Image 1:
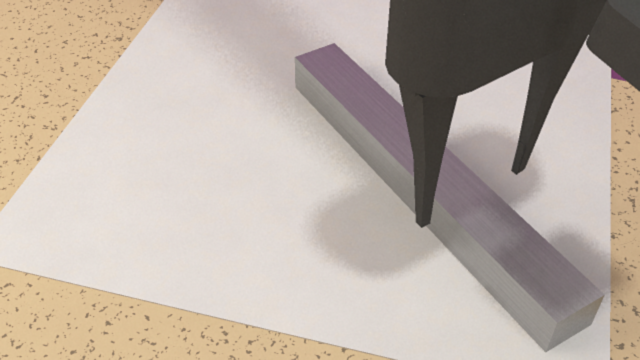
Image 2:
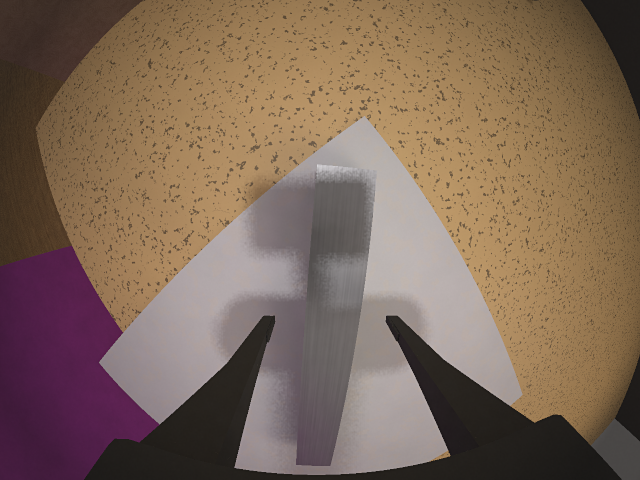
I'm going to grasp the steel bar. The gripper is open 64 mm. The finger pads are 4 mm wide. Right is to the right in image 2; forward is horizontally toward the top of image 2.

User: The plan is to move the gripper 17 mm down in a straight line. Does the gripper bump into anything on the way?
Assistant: No.
